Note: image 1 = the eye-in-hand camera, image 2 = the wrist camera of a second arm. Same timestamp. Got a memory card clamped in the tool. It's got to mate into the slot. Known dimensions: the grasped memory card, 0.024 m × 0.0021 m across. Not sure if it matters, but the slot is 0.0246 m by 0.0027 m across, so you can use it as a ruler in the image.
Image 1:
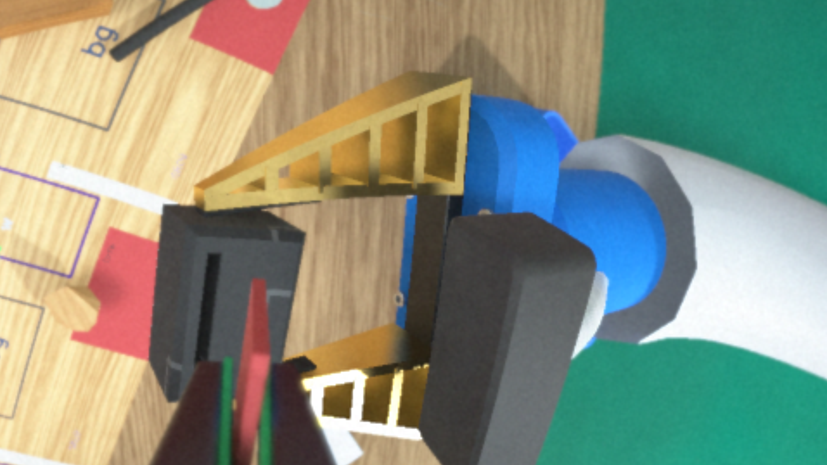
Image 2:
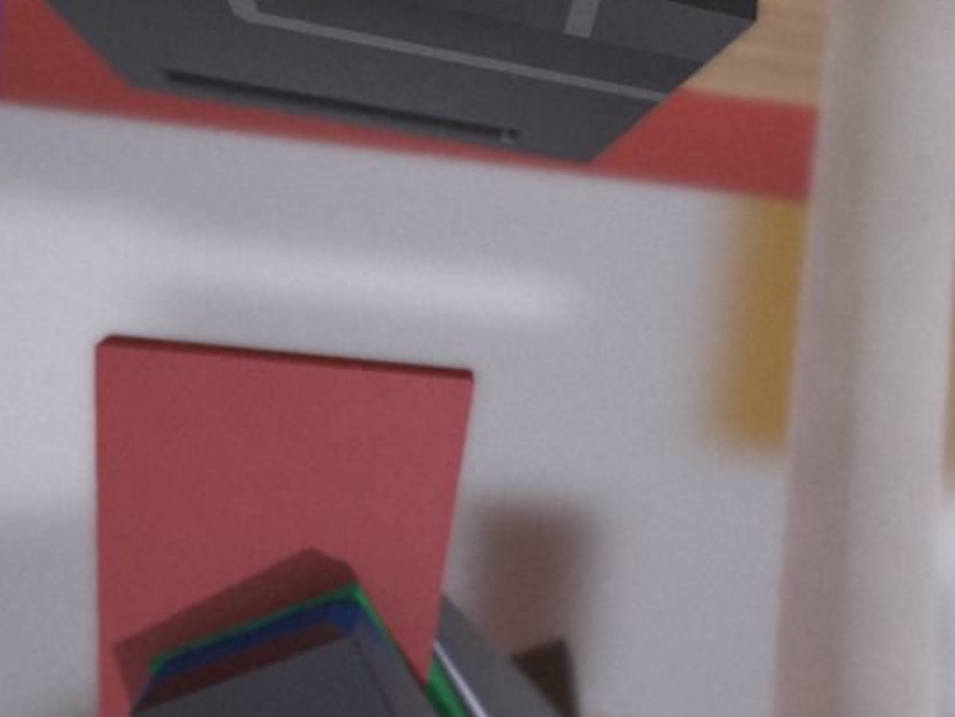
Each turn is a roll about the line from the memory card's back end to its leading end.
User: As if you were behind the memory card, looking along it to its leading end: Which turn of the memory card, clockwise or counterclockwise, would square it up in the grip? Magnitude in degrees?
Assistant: counterclockwise, 6 deg

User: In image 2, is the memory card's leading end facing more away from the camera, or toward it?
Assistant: toward

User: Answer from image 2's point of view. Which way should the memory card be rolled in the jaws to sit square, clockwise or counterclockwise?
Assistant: clockwise

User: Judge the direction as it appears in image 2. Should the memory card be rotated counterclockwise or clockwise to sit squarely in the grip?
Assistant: clockwise

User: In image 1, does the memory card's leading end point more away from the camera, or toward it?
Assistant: away
